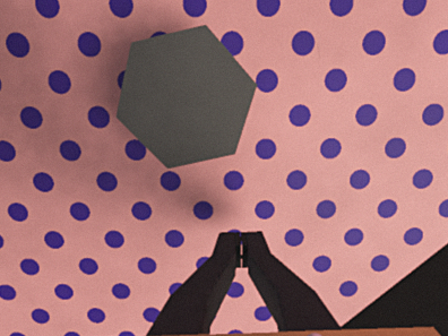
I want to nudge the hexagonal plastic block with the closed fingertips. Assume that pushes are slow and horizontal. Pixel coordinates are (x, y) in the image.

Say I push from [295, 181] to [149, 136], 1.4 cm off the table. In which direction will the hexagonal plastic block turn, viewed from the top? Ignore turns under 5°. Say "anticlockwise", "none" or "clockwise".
clockwise

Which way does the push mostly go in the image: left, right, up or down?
left
